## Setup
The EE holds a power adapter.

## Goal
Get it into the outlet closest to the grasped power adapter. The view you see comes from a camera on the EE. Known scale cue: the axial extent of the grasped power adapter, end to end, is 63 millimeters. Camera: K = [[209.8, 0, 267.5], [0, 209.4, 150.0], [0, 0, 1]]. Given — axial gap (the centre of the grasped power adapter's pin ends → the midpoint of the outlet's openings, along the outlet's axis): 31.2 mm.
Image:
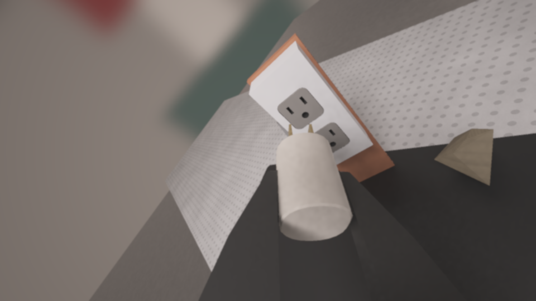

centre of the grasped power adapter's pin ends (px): (298, 133)
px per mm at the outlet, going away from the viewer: 1.1
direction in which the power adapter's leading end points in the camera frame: [-0.01, -0.71, 0.71]
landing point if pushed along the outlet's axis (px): (295, 109)

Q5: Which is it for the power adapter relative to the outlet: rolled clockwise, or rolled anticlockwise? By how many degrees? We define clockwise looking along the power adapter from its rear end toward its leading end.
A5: clockwise, 43°

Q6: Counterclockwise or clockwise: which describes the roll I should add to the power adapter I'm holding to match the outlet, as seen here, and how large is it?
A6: Counterclockwise, 43°.

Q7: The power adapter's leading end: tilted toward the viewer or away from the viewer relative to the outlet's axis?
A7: toward

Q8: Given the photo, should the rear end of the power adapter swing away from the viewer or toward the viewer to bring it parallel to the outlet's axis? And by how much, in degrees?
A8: toward, 5°
